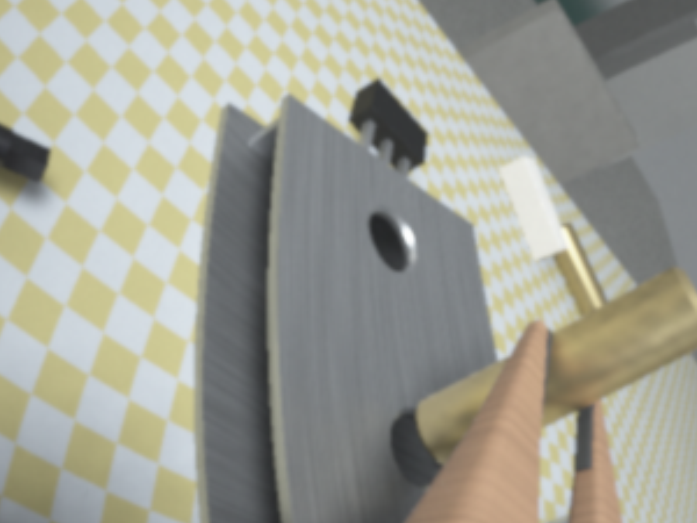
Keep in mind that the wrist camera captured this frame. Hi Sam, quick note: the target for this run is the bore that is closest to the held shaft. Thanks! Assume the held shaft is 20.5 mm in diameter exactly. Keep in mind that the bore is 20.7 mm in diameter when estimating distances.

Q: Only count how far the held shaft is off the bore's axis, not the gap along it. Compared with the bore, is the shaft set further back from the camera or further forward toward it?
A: Further back

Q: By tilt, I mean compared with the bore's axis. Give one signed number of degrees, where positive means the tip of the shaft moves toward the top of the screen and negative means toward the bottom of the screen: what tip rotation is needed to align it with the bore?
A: 7

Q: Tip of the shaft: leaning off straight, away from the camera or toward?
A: Toward

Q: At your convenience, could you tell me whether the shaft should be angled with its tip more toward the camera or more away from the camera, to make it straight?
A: Away

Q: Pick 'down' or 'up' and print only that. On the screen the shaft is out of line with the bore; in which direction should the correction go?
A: down
